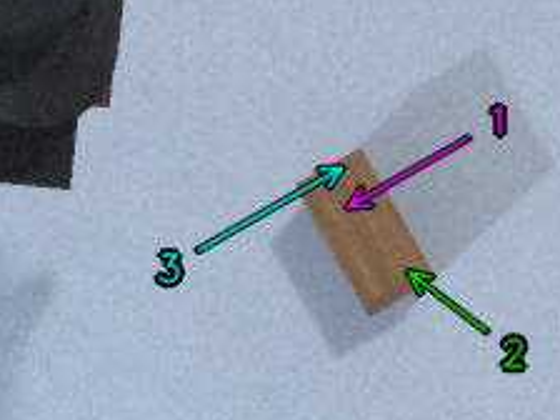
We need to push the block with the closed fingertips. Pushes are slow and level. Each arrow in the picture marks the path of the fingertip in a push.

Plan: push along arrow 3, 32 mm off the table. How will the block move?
It slides, and turns clockwise by about 30° (seen from above).
